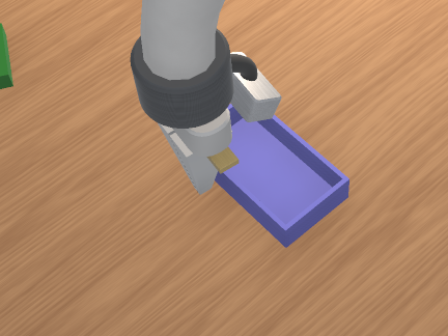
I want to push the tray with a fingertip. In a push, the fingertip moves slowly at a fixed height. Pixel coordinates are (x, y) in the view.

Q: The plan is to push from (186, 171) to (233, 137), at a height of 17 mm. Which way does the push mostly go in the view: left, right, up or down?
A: right

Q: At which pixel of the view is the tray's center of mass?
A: (266, 169)

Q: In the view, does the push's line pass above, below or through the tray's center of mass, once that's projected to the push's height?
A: Above it

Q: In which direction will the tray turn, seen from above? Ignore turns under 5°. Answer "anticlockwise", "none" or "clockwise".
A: clockwise
